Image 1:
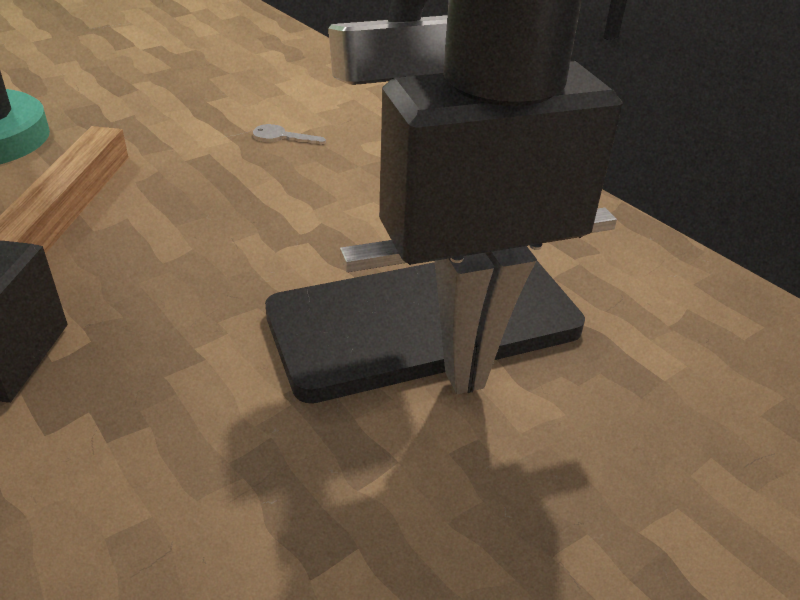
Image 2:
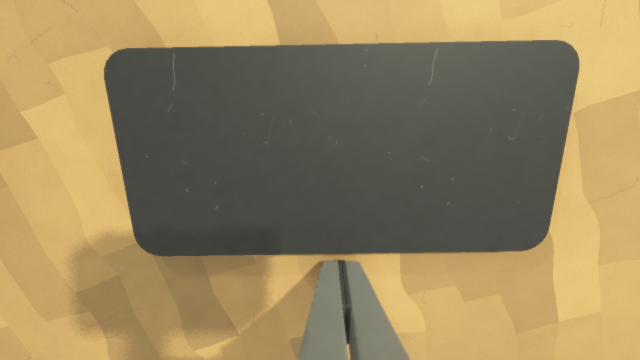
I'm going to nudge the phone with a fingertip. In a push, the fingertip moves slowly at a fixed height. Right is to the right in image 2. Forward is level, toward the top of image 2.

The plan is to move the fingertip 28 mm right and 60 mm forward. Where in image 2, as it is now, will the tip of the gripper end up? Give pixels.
(420, 130)

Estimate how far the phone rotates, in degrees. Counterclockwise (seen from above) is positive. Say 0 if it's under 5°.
31

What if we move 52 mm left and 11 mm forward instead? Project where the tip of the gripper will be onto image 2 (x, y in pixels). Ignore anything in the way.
(210, 251)

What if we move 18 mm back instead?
(339, 313)
